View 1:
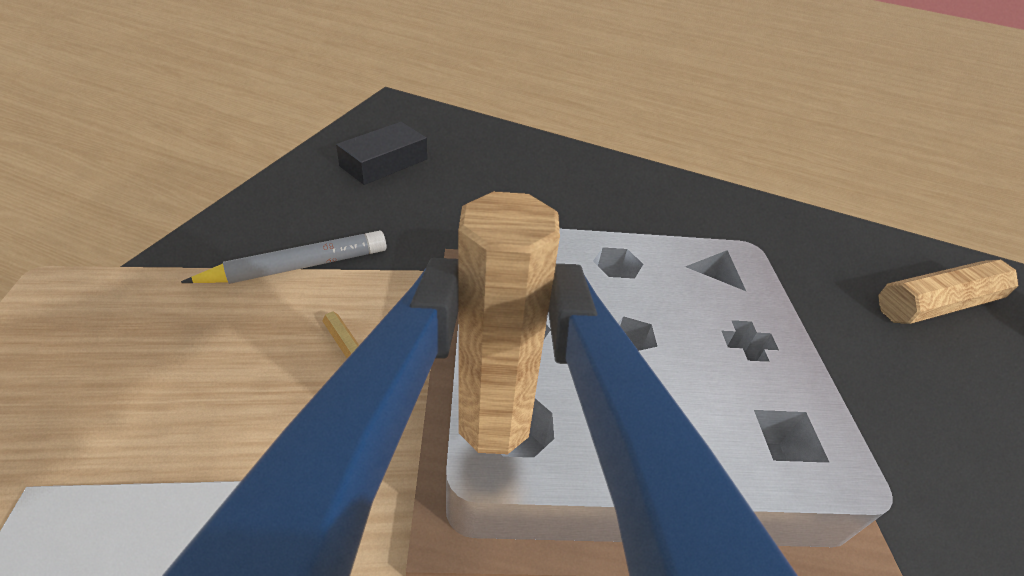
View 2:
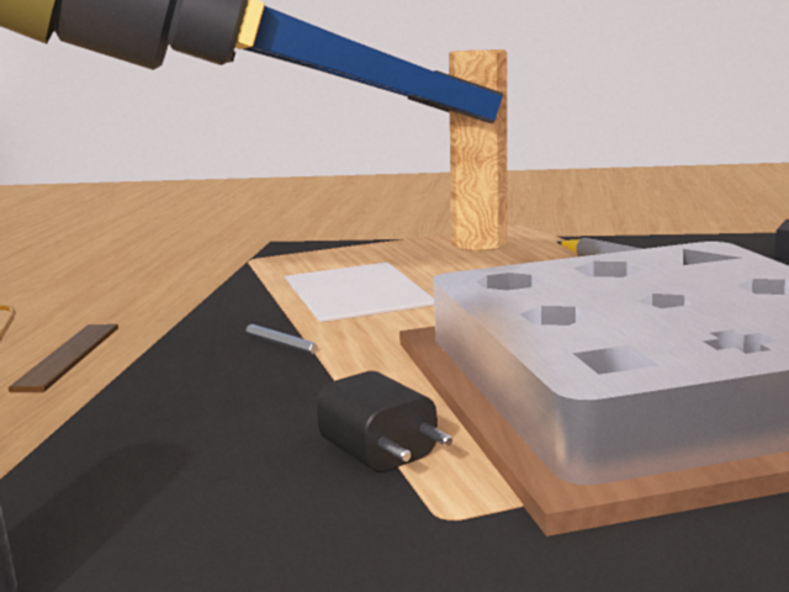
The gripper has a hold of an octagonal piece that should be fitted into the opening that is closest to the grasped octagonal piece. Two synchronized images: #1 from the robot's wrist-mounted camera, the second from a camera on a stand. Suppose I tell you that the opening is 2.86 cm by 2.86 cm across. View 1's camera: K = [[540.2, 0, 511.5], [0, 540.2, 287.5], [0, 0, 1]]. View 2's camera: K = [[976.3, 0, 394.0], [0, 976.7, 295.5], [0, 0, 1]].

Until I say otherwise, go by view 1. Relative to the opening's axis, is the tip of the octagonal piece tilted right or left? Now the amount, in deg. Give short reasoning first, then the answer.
Tip at (494, 424)
50 mm back along its center line: (501, 330)
If it were straight, that would be at (505, 334)
The difference has a component of 5.0 px left
At about 3.31 px/mm, that's 5.0 / 3.31 = 1.5 mm
Its rear end leans asin(1.5 / 50) = 2° that way, so its tip points right
Answer: Right, 2 degrees

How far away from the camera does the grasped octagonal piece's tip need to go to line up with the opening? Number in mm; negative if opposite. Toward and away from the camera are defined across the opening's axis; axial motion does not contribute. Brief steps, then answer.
View 1: tip at (494, 424), opening at (518, 424)
View 2: tip at (479, 246), opening at (508, 281)
Let g be the gap along the axis, d the offset away from view 1's camera, and s the offset to the right in view 1
s ≈ -9.0 mm
In view 1 it looks -1.8 mm out along the axis: 0.53 g + 0.84 d + 0.03 s = -1.8
In view 2 it looks 17.2 mm out along the axis: 0.96 g + 0.06 d - 0.27 s = 17.2
Solving: g = 16.1 mm, d = -12.0 mm
Answer: 12.0

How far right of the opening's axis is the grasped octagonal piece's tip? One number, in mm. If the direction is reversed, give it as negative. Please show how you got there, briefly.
Tip at (494, 424), opening at (518, 424)
Gap along the axis ≈ 16.1 mm
Pushed straight in, it lands at (491, 447)
Its miss has a component of 22.8 px left
Scale that way ≈ 2.54 px/mm
Offset = 22.8 / 2.54 = 9.0 mm
Answer: -9.0

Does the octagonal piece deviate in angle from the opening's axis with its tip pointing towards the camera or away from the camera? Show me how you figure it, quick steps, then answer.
If it were straight, the octagonal piece would be seen about 32° from end-on
It's seen about 34° from end-on
Its rear end leans 34 - 32 = 2° away from the camera, so its tip points towards the camera
Answer: Towards

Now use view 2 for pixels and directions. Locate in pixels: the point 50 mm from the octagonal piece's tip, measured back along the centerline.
(478, 141)

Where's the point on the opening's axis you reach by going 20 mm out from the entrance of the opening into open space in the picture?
(507, 240)

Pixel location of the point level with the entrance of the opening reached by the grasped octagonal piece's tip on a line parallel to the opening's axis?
(480, 278)
